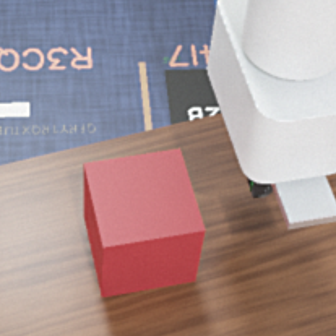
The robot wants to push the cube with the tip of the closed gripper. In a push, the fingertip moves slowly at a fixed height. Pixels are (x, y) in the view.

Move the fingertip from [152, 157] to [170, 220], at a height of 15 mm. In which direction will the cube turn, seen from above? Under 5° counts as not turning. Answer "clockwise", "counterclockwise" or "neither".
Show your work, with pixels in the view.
In the view, it goes mostly down.
The center of mass is at [140, 223]. Projected to the push's height, it's at [139, 233].
The push's line passes right of the center of mass.
Pushing down, right of the center of mass, turns it clockwise.
Answer: clockwise
